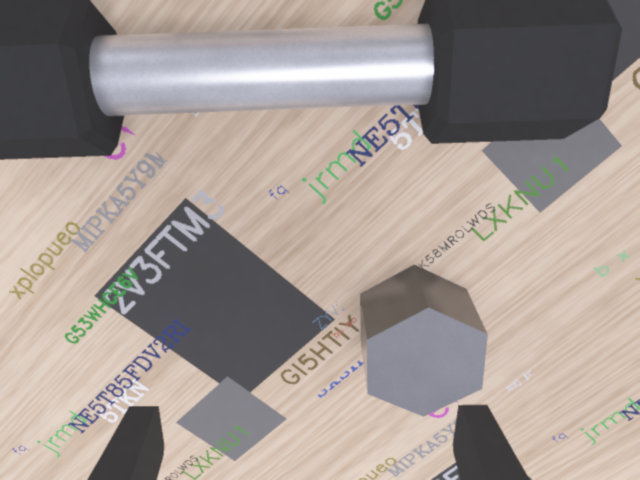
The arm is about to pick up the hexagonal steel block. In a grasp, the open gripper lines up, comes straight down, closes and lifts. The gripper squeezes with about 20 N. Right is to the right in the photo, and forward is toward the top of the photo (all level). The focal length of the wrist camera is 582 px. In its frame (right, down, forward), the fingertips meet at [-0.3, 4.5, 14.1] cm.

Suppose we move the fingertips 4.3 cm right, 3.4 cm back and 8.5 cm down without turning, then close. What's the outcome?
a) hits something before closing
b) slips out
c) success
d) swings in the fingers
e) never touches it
c
